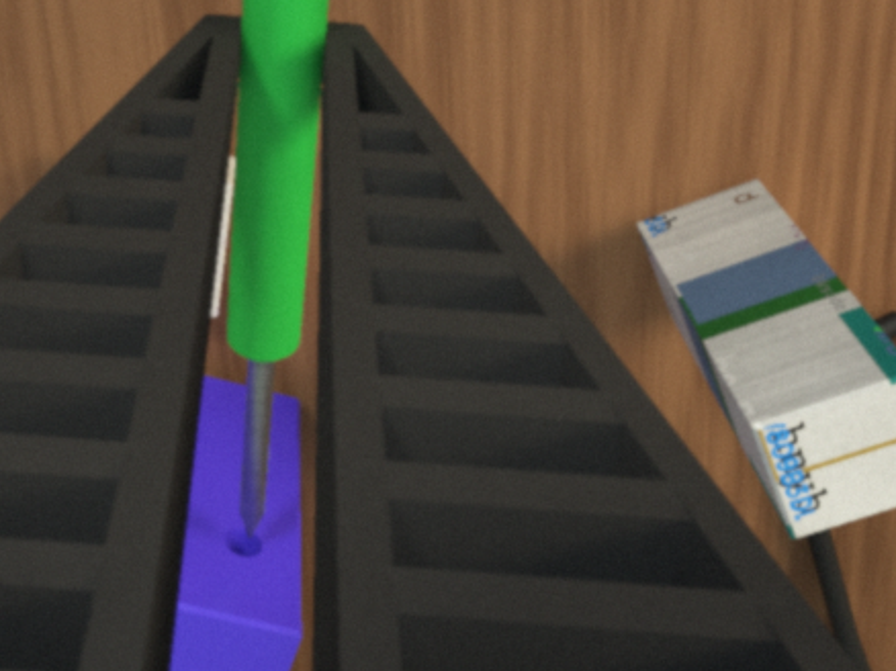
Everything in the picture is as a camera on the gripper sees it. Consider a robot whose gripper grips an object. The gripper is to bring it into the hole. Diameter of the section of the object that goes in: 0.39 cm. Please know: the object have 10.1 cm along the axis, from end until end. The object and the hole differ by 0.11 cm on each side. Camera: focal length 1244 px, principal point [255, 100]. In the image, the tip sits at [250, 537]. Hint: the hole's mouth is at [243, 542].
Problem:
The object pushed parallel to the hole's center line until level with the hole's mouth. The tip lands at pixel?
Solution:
[244, 552]

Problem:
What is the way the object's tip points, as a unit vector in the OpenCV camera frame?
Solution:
[-0.05, 0.87, 0.49]

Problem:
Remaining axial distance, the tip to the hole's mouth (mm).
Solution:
3.1 mm

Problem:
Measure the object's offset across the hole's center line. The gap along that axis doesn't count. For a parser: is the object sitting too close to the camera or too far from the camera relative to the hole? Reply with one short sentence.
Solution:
It is too close to the camera.

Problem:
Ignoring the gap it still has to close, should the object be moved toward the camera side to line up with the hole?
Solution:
No

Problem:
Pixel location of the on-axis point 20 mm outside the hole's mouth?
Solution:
[277, 441]

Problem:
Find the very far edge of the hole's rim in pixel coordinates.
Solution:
[247, 530]

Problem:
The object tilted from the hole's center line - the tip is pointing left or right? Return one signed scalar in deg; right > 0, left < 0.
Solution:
10

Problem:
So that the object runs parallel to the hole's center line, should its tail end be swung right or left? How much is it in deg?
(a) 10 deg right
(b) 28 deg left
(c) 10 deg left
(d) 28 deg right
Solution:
a

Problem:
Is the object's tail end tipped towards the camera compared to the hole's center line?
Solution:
Yes

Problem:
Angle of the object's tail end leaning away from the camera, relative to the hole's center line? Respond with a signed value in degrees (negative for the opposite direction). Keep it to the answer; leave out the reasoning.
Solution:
-10
